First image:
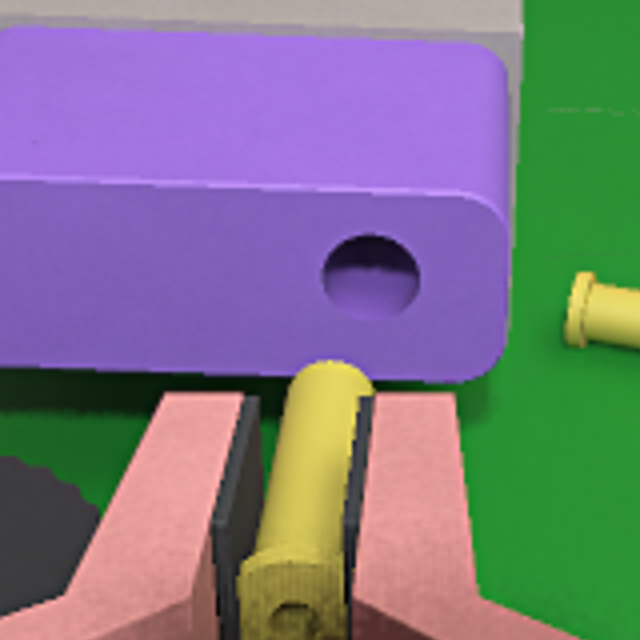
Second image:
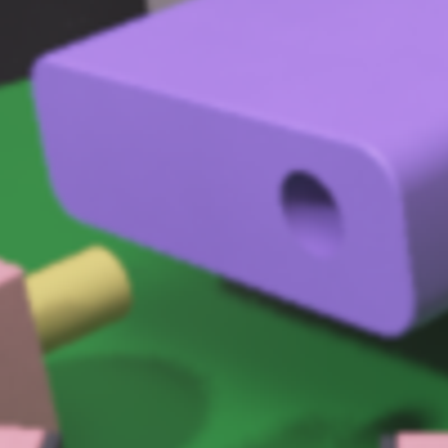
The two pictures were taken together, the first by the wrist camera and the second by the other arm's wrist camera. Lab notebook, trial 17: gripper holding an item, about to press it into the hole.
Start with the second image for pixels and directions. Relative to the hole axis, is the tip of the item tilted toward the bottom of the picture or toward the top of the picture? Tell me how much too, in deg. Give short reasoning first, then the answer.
Tip at (107, 283)
10 mm back along its center line: (32, 318)
If it were straight, that would be at (32, 320)
The difference has a component of 1.9 px toward the top of the picture
At about 9.65 px/mm, that's 1.9 / 9.65 = 0.2 mm
Its rear end leans asin(0.2 / 10) = 1° that way, so its tip points toward the bottom of the picture
So: down, 1 degree

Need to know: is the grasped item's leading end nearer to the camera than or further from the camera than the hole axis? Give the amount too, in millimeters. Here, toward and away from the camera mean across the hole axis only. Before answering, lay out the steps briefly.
The second image: tip at (107, 283), hole at (311, 213)
The first image: tip at (331, 399), hole at (371, 278)
Let g be the gap along the axis, d the offset away from the second image's camera, and s the offset downward in the second image
s ≈ -3.0 mm
In the second image it looks 22.9 mm out along the axis: 0.81 g + 0.58 d + 0.01 s = 22.9
In the first image it looks -1.9 mm across the axis (right is positive): -0.81 d + 0.59 s = -1.9
Solving: g = 28.2 mm, d = 0.2 mm
So: further, 0.2 mm
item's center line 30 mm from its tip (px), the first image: (296, 610)
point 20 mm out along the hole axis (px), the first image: (355, 376)
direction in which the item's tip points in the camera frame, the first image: [0.00, -0.36, 0.93]
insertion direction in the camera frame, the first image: [0.01, -0.39, 0.92]
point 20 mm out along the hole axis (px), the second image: (177, 280)
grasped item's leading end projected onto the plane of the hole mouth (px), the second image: (299, 190)
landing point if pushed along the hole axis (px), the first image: (356, 257)
